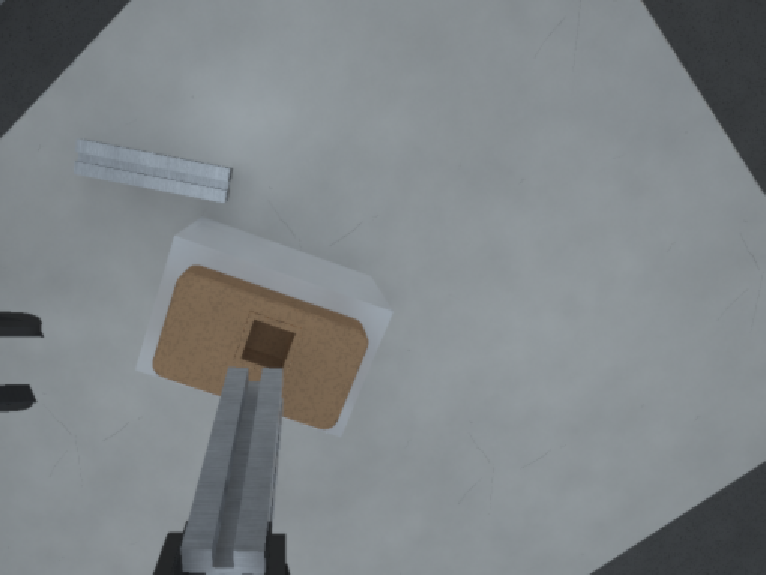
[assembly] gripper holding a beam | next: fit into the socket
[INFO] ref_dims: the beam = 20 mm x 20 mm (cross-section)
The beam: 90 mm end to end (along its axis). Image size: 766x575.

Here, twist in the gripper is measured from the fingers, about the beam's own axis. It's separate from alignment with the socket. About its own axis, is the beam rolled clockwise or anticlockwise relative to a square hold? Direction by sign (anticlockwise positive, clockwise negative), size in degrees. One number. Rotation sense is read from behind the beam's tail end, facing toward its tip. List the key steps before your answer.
Across its tip, its midline runs from [229, 390] to [282, 392]
Square in the fingers, that would run from [229, 390] to [282, 392]
So it's rolled about 0°
Answer: 0
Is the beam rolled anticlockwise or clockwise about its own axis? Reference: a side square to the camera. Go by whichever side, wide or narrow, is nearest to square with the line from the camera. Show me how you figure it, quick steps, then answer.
Across its tip, its midline runs from [229, 390] to [282, 392]
Square to the camera, that would run from [229, 387] to [282, 395]
So it's rolled about 9° anticlockwise
Answer: anticlockwise
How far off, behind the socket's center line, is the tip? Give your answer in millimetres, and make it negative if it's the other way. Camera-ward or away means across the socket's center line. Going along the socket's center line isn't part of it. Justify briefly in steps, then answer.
Tip at [256, 391], socket at [267, 346]
Gap along the axis ≈ 64.1 mm
Pushed straight in, it lands at [264, 342]
Its miss has a component of 3.4 px toward the viewer
Scale that way ≈ 2.03 px/mm
Offset = 3.4 / 2.03 = 1.7 mm
Answer: -1.7
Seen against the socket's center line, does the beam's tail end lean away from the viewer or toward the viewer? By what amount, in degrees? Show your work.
Tip at [256, 391]
50 mm back along its center line: [241, 476]
If it were straight, that would be at [245, 452]
The difference has a component of 25.4 px away from the viewer
At about 3.0 px/mm, that's 25.4 / 3.0 = 8.5 mm
Its tail end leans asin(8.5 / 50) = 10° that way, so its tip points toward the viewer
Answer: 10° away
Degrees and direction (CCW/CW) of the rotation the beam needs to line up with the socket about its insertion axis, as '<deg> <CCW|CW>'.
19 CW
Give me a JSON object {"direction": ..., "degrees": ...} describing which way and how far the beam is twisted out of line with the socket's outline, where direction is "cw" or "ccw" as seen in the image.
{"direction": "ccw", "degrees": 19}
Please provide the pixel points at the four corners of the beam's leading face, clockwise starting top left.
[228, 367], [282, 368], [282, 414], [230, 413]
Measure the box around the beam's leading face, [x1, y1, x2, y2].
[228, 367, 282, 414]
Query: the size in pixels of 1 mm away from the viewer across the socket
2.0
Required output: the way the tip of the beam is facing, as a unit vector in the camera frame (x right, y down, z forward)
[0.04, -0.46, 0.89]
